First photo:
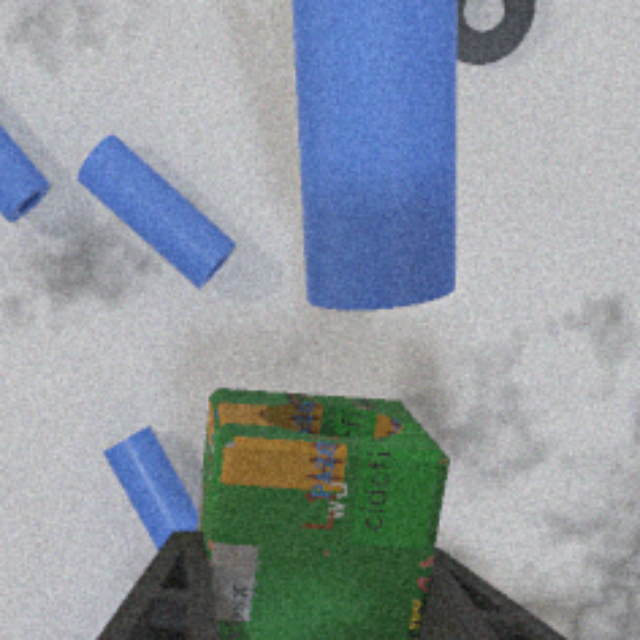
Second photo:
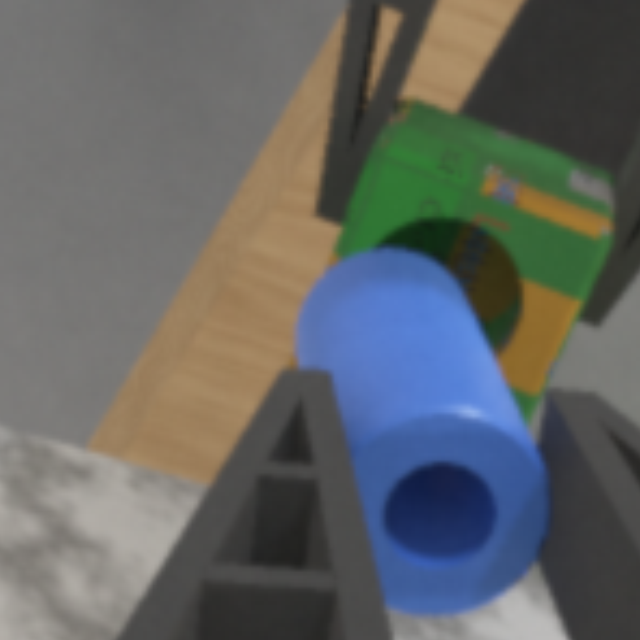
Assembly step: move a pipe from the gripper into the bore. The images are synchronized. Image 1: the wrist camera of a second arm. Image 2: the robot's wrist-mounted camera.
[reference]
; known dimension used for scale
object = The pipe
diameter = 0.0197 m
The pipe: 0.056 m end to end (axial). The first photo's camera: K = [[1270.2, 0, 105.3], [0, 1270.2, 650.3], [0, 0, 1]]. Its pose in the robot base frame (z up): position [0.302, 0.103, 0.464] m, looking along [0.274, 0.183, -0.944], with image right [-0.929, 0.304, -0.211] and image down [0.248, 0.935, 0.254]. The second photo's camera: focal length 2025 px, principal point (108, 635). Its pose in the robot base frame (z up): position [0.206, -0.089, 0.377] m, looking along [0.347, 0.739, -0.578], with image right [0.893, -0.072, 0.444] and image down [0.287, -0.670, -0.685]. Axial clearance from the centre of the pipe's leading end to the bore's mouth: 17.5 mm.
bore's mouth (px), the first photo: (330, 420)
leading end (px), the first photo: (380, 292)
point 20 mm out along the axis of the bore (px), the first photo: (350, 271)
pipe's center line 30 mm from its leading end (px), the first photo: (374, 47)
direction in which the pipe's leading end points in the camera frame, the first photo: [0.12, 0.88, 0.45]
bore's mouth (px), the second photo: (438, 300)
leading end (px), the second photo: (383, 336)
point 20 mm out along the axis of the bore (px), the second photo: (423, 348)
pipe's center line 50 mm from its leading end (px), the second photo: (431, 491)
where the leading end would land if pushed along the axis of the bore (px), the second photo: (399, 295)
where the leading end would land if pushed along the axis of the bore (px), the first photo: (361, 420)
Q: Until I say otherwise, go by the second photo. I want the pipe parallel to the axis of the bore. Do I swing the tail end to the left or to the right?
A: left
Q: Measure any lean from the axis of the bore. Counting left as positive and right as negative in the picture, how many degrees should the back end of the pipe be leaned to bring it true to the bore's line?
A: 11°
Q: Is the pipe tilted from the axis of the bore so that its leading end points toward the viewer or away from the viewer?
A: away
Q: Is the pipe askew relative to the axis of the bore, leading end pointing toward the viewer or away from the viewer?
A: away
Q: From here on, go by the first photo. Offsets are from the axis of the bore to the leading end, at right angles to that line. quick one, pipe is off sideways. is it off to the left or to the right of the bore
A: to the right
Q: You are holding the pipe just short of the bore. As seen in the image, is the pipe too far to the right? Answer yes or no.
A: Yes
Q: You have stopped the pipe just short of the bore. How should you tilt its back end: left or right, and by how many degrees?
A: Right, 10°
